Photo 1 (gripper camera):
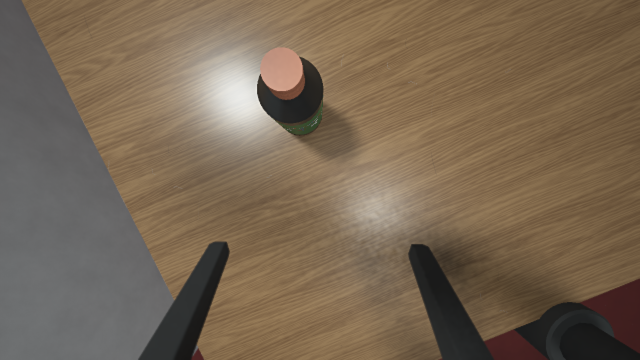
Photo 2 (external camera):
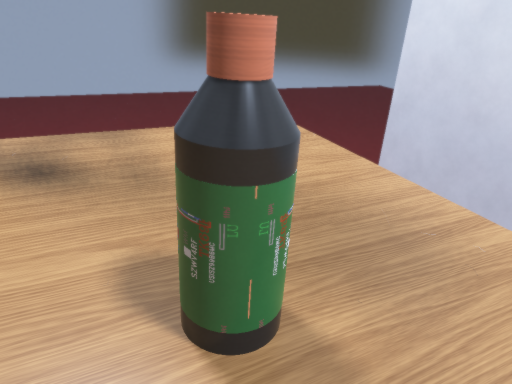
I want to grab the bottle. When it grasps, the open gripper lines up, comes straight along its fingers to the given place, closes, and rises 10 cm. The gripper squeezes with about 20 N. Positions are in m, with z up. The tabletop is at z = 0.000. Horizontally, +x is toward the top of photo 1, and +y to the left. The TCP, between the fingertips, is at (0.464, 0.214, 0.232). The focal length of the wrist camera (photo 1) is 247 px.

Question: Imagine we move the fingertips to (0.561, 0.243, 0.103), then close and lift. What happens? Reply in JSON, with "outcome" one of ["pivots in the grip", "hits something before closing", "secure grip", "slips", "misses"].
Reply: {"outcome": "secure grip"}
